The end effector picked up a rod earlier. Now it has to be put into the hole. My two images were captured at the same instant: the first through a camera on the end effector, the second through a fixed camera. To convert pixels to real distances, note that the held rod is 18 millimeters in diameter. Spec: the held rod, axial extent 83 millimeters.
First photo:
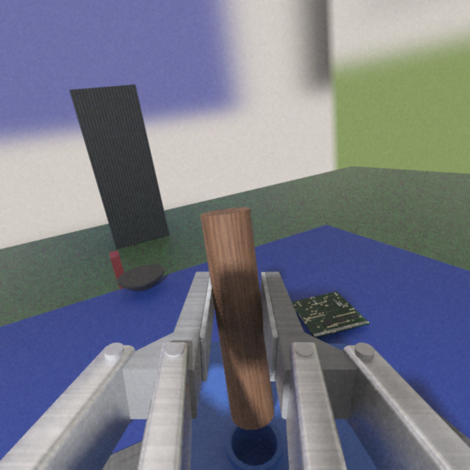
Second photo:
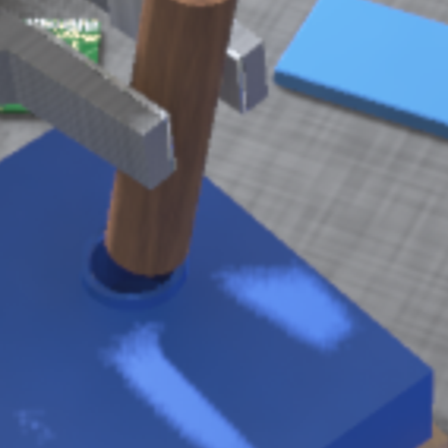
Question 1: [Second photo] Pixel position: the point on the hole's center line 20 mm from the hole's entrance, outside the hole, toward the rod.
(127, 196)
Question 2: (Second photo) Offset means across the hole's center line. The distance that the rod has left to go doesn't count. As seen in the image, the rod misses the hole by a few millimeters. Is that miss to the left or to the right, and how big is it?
To the right, 3.4 mm
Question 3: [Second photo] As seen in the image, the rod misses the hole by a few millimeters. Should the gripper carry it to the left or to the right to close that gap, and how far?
To the left, 3.4 mm
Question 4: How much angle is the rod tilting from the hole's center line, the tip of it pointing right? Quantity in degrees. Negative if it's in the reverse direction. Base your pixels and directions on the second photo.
-9.1
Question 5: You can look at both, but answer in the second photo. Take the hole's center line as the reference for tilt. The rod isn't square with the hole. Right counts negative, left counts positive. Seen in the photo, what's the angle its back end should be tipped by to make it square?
9.1°
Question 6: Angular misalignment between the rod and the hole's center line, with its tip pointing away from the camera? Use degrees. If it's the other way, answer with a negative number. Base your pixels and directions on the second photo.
3.8
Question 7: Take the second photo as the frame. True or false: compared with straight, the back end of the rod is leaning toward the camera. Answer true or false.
true
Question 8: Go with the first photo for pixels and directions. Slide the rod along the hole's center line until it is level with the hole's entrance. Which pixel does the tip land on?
(253, 428)
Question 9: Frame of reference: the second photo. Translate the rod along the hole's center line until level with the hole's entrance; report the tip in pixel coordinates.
(149, 271)
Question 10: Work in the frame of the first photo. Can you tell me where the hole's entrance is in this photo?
(254, 440)
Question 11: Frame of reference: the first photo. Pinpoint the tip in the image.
(252, 411)
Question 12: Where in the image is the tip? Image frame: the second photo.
(147, 241)
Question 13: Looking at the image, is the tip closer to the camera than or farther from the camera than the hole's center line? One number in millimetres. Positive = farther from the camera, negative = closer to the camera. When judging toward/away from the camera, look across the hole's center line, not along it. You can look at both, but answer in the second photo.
-3.9
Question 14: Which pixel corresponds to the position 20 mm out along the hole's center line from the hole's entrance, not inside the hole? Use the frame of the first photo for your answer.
(252, 403)
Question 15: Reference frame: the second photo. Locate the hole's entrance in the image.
(132, 259)
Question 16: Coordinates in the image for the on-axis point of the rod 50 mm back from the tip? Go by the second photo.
(175, 86)
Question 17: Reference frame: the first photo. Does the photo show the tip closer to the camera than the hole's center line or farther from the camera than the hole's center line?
farther
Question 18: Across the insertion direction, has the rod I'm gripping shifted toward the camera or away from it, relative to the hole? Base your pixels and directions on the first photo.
It has shifted away from the camera.
